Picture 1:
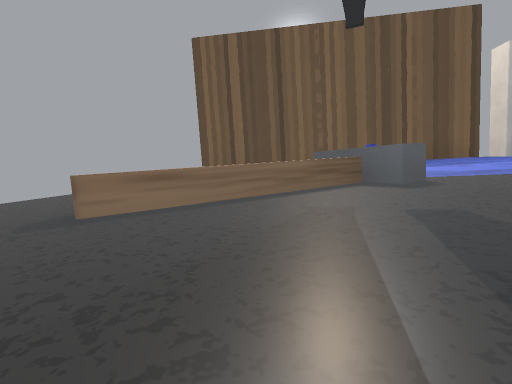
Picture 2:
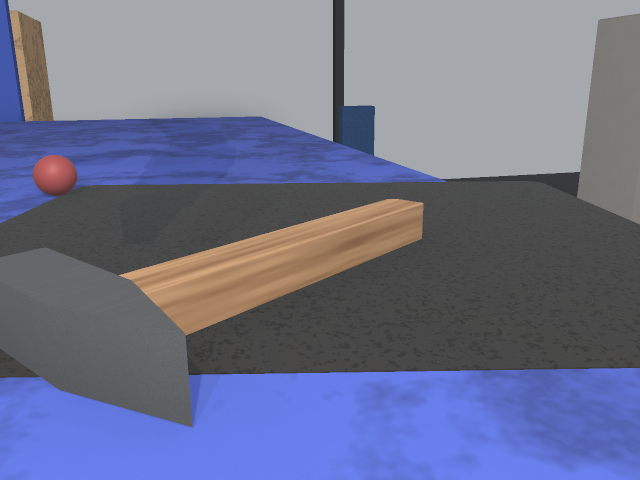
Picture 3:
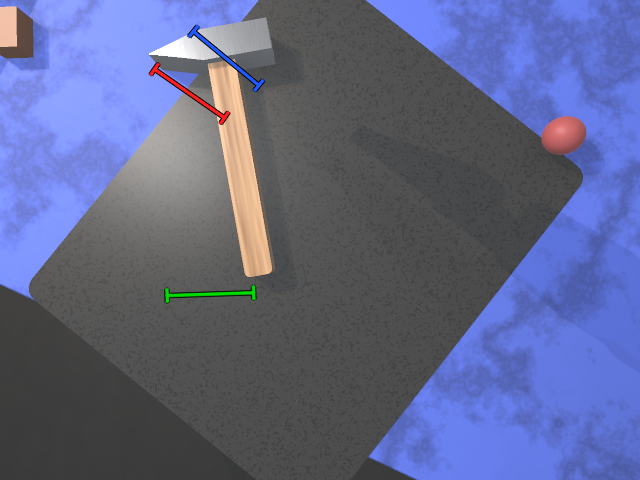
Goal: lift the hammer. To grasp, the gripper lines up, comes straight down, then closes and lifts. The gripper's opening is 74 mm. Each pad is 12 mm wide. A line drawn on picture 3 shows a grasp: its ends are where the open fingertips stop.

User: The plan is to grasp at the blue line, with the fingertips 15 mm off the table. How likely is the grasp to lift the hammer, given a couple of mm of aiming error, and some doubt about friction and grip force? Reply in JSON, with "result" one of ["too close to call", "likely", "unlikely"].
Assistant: {"result": "likely"}

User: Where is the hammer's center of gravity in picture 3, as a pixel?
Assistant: (226, 62)
